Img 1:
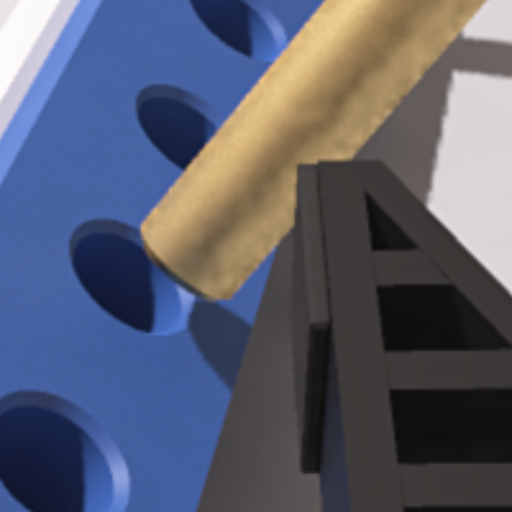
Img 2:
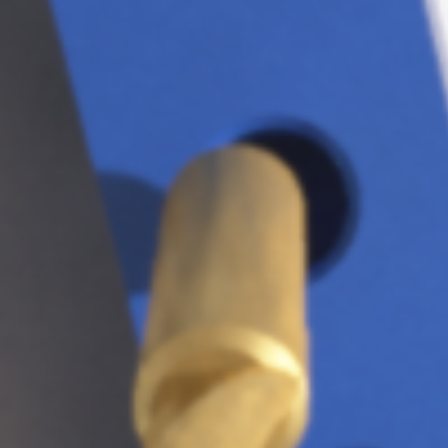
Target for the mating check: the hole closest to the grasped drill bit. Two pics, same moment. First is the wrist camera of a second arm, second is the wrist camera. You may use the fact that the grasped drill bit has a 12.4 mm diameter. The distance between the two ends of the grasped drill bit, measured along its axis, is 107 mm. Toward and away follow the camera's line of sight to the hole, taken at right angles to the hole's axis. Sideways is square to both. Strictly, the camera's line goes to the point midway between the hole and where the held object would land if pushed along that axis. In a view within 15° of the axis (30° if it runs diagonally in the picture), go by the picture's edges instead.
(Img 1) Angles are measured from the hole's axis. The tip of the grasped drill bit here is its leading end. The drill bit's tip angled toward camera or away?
toward

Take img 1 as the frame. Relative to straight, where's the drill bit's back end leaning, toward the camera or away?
It's leaning away from the camera.

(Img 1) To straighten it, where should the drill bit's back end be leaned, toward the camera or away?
It should be leaned toward the camera.

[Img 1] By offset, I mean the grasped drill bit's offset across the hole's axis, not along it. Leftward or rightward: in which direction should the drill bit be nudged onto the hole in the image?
Leftward

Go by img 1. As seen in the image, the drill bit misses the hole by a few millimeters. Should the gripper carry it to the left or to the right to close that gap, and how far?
To the left, 3.4 mm
